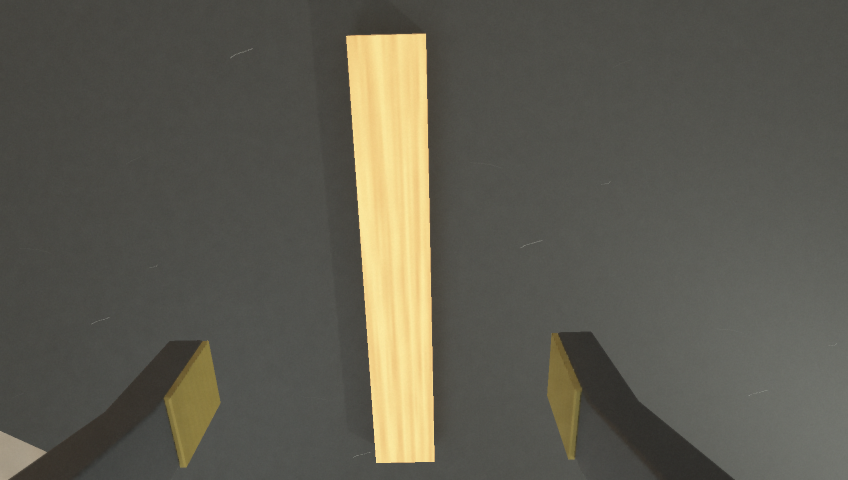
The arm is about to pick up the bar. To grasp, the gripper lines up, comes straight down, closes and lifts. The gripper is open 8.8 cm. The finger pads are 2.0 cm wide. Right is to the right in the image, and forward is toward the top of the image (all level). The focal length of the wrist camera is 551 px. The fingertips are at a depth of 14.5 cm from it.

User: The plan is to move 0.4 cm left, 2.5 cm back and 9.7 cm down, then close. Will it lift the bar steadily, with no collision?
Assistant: No

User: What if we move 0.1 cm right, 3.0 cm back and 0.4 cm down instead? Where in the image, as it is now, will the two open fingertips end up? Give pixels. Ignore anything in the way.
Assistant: [237, 450] and [540, 443]

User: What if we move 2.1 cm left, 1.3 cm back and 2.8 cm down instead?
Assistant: [185, 353] and [461, 347]
